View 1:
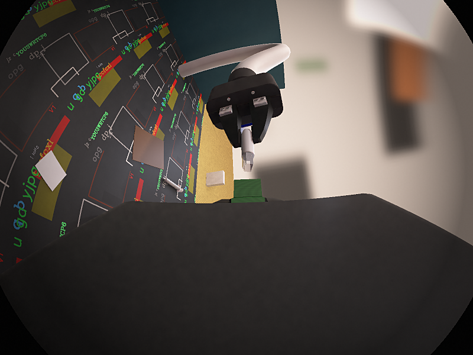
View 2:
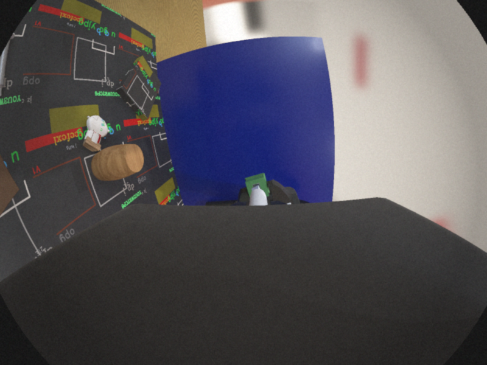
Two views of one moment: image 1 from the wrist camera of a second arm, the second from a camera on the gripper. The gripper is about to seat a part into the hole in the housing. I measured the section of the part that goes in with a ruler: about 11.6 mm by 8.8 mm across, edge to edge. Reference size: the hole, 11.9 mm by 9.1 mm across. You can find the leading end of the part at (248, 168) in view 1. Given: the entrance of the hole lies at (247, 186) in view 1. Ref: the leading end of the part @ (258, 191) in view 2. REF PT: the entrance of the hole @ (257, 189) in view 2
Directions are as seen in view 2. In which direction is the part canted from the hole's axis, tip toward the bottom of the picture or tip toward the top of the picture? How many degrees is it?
Up, 1 degree
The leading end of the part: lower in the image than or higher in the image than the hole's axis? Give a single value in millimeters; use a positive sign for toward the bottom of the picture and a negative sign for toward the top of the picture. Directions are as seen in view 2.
-2.9
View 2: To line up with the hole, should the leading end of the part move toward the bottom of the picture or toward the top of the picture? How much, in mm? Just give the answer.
Down, 2.9 mm
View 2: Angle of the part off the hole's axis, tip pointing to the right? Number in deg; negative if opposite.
0
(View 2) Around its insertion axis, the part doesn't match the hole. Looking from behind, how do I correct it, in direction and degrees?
Clockwise by 13°
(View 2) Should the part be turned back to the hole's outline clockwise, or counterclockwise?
clockwise
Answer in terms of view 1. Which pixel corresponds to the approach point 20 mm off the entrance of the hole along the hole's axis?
(246, 168)
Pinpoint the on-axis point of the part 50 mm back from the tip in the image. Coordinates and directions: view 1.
(246, 134)
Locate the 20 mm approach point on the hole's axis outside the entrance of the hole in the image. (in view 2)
(257, 194)
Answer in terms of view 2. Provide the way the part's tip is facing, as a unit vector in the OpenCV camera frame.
[0.06, -0.17, 0.98]
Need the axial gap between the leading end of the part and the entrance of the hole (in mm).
23.1 mm
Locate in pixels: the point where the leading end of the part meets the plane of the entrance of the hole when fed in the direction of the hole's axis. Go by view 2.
(258, 186)
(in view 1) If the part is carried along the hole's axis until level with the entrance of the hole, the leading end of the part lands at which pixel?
(249, 188)
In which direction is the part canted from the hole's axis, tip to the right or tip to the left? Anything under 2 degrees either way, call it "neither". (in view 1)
neither
